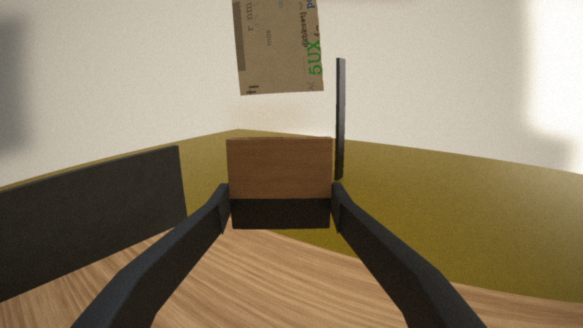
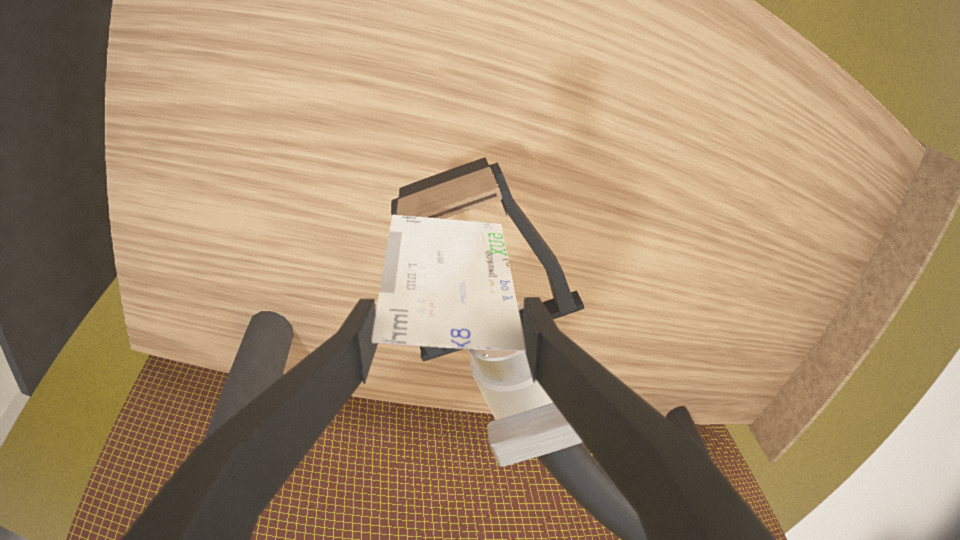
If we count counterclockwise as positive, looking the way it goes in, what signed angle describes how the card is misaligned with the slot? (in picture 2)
-26°
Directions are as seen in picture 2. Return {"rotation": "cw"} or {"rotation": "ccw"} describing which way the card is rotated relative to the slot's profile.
{"rotation": "cw"}
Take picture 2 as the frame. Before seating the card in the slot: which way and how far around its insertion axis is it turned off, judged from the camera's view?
clockwise 26°
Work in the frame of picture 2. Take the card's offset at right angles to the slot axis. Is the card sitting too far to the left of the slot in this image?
Yes
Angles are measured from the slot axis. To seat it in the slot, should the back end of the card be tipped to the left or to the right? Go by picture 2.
right
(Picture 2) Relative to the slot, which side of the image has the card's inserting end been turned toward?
Right
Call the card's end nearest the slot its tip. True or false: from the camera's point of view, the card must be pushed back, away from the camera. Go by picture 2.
True
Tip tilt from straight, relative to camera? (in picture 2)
5° toward the camera.
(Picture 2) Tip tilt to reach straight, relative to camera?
5° away from the camera.
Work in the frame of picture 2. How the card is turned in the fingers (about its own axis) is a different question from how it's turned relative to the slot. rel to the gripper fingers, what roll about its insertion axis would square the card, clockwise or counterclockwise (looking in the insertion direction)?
counterclockwise
